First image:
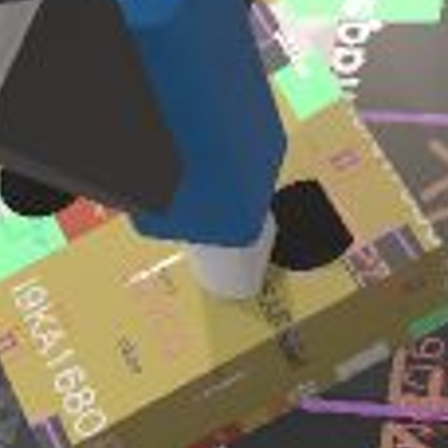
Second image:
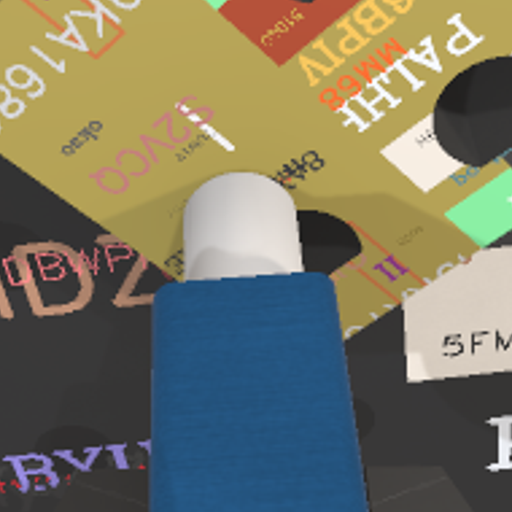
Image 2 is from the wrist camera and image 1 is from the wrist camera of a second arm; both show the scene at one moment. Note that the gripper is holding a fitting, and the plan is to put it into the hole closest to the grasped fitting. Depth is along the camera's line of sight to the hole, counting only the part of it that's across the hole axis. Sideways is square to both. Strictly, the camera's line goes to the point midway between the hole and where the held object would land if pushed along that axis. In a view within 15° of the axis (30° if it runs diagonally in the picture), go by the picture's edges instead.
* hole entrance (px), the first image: (306, 224)
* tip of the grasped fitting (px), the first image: (242, 260)
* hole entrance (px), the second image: (301, 257)
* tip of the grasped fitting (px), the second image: (239, 214)
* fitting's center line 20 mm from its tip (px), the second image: (247, 324)
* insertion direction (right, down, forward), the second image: [-0.05, -0.67, 0.74]
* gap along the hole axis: 0.3 mm
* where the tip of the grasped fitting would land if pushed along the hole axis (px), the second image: (239, 213)
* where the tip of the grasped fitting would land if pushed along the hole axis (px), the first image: (243, 261)

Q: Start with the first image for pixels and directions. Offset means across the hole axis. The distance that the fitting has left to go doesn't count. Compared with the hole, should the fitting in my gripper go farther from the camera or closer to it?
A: It should go farther from the camera.

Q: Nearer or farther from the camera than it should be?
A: nearer

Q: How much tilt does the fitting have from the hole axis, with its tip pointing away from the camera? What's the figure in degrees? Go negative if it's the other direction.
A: -1

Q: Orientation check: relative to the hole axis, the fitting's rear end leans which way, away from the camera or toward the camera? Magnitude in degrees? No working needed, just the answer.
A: 1 deg away

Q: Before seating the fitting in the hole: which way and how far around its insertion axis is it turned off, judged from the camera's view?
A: clockwise 40°

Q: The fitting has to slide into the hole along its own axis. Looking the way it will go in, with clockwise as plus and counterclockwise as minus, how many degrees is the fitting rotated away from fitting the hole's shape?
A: +40°
